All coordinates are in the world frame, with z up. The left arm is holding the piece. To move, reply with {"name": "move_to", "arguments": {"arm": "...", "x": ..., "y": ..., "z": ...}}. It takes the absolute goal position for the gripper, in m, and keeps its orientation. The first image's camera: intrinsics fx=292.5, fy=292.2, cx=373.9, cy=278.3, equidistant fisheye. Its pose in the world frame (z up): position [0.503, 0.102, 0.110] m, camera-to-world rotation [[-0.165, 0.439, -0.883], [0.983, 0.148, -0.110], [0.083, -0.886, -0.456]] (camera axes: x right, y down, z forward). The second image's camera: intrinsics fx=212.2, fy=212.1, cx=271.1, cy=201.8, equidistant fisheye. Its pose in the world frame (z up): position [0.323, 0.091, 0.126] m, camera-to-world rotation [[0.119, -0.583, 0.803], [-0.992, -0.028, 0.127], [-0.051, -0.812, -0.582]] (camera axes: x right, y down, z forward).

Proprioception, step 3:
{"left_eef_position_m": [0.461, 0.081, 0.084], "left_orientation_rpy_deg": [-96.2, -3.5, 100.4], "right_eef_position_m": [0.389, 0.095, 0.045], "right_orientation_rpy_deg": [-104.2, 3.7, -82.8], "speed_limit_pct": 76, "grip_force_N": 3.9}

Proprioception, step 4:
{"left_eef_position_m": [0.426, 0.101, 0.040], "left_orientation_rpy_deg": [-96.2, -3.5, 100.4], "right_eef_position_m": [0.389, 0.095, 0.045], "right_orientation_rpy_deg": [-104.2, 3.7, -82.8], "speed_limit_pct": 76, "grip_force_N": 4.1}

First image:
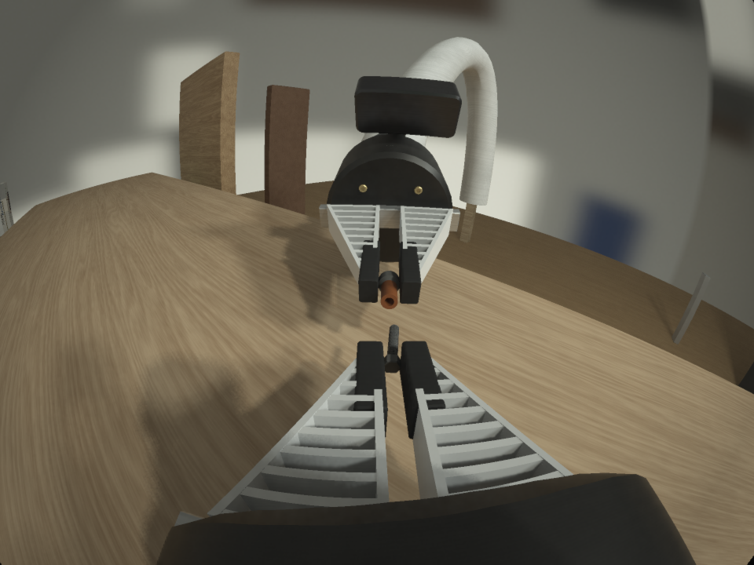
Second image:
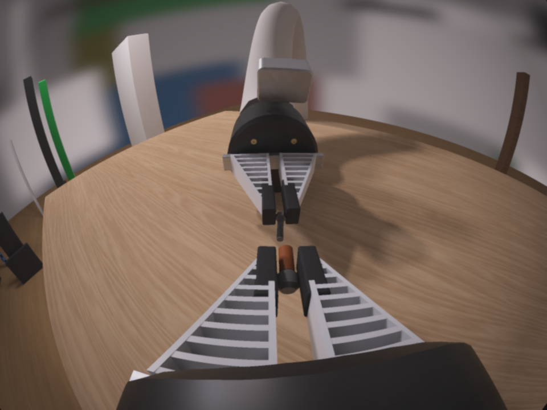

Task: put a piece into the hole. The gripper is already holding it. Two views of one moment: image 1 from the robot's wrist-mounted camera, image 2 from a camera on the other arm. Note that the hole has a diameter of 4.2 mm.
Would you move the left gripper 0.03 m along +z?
{"name": "move_to", "arguments": {"arm": "left", "x": 0.426, "y": 0.101, "z": 0.070}}
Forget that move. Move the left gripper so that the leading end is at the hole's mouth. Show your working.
Now at [0.426, 0.101, 0.040]
Move by [-0.012, -0.004, 0.005]
x: 0.426 - 0.012 = 0.414
y: 0.101 - 0.004 = 0.097
z: 0.040 + 0.005 = 0.045
So: {"name": "move_to", "arguments": {"arm": "left", "x": 0.414, "y": 0.097, "z": 0.045}}
